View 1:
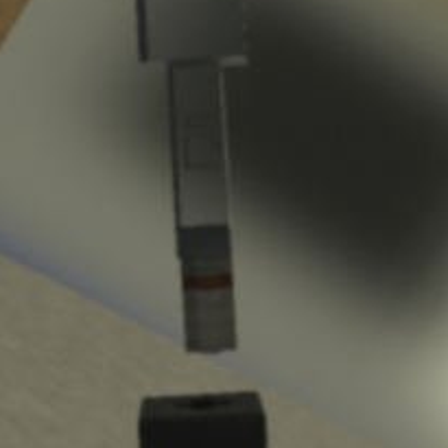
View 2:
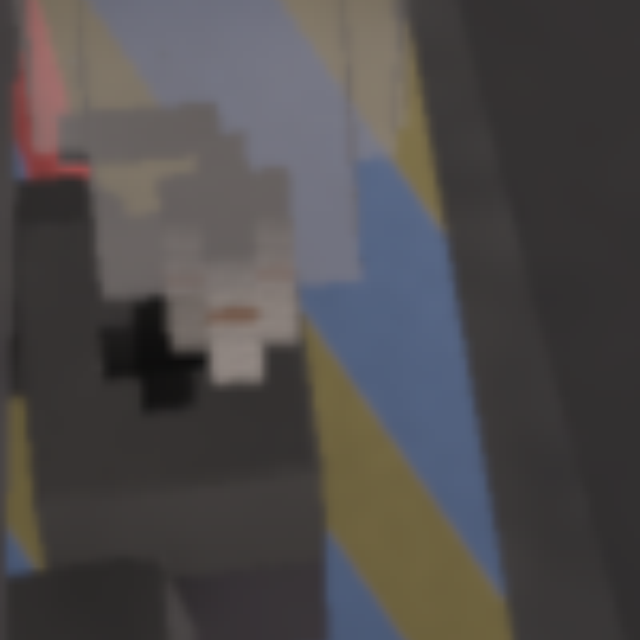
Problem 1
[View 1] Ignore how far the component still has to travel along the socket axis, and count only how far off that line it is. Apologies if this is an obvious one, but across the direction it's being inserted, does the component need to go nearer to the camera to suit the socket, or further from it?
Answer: nearer
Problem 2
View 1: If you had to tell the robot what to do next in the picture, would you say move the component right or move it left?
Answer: I'd say move it left.
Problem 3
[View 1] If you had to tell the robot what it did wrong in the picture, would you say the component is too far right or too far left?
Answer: I'd say it's too far right.
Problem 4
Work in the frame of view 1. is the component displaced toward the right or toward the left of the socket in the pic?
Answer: toward the right
